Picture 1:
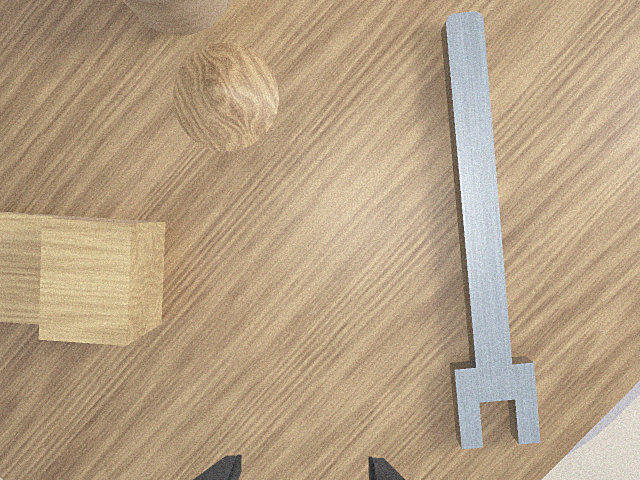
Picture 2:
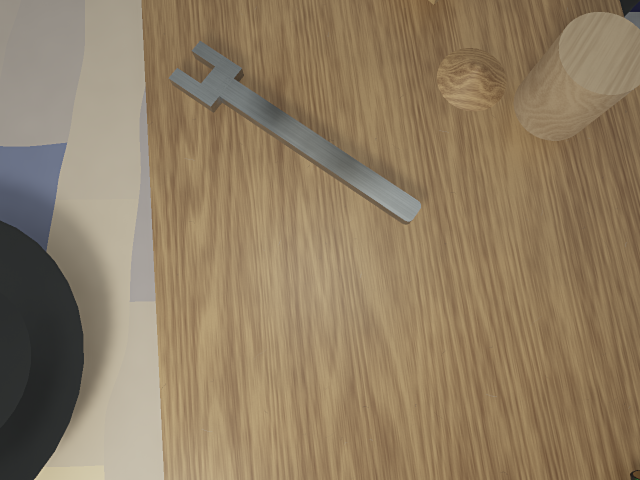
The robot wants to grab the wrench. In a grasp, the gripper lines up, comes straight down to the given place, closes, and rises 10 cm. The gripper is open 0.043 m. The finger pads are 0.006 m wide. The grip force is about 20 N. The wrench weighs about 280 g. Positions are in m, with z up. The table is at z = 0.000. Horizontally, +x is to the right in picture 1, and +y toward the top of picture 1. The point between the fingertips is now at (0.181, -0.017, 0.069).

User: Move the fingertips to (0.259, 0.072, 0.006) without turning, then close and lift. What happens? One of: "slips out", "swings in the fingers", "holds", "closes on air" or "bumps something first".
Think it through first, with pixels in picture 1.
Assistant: Open fingertips: (435, 205) and (530, 205)
Their height above the table: 0.006 m
Way in: clear.
The fingers overlap it by 0.004 m from their tips.
Width at the pads: 0.016 m
Once gripped, the pads press on it about 5° from head-on.
Weight: about 280 g
Center of mass: (481, 253), 0.023 m horizontally from the middle of where it's gripped
The pads can hold that.
Answer: holds
